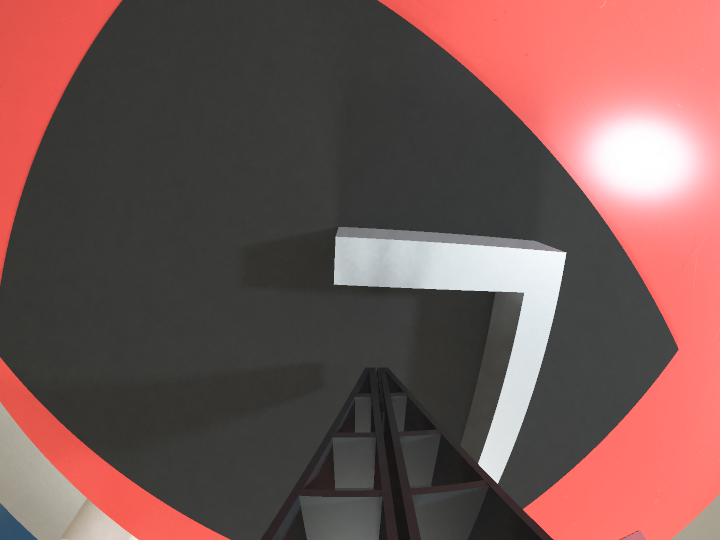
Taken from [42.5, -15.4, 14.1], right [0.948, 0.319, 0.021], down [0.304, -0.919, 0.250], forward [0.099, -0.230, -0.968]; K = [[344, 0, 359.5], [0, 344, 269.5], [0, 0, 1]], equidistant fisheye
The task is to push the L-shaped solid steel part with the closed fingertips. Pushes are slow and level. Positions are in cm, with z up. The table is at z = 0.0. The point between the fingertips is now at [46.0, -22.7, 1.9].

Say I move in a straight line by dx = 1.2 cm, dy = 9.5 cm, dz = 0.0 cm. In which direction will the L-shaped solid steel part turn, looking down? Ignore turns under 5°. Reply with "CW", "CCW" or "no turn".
CW
